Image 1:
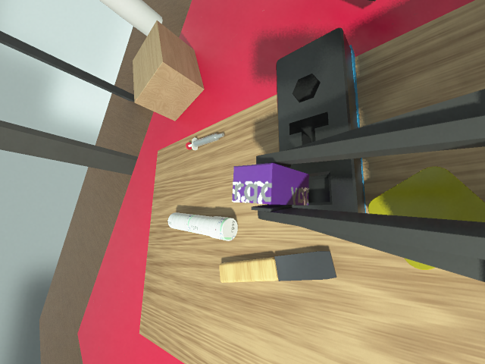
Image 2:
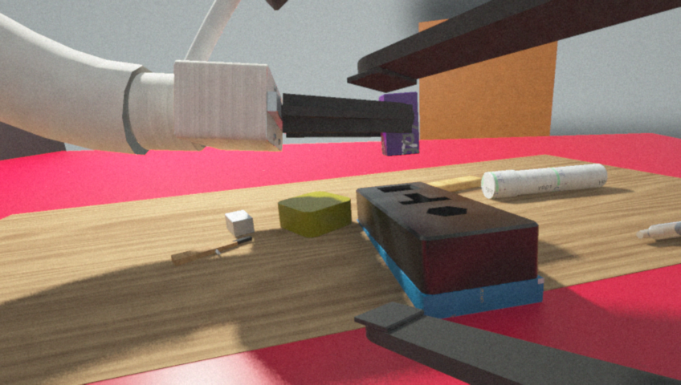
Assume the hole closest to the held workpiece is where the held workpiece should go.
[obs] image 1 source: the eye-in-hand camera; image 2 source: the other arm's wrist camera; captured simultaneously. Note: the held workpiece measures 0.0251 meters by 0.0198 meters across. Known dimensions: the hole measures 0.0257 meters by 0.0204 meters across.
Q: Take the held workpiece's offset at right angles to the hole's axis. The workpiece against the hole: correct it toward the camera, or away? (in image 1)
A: toward the camera
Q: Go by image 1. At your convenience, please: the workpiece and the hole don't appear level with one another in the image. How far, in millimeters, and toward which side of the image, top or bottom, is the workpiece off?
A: Toward the bottom, 2.7 mm
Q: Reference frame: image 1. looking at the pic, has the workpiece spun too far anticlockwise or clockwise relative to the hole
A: clockwise
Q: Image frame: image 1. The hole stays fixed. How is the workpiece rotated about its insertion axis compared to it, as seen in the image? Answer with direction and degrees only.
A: clockwise 5 degrees
